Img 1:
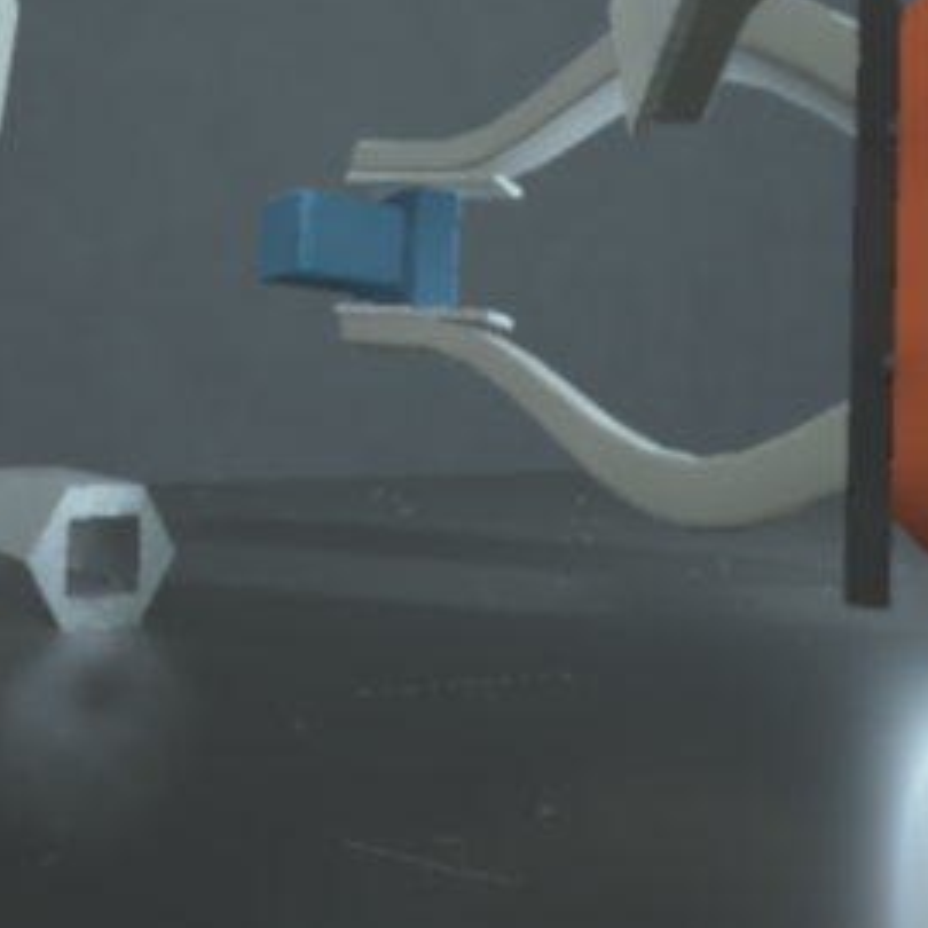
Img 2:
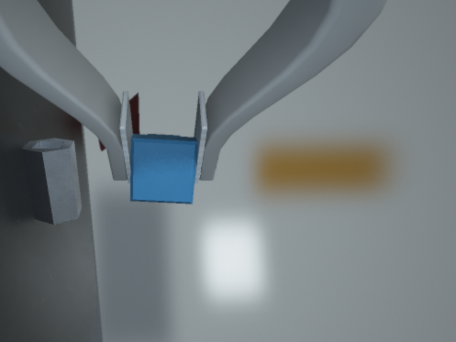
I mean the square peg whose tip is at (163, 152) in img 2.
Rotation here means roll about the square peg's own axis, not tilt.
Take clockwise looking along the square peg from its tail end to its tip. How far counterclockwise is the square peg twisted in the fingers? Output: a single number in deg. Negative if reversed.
-3.1

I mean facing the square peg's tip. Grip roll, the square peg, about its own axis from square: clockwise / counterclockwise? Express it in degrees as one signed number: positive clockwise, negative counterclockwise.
-3.1

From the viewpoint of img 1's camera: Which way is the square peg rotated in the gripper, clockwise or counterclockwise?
Counterclockwise
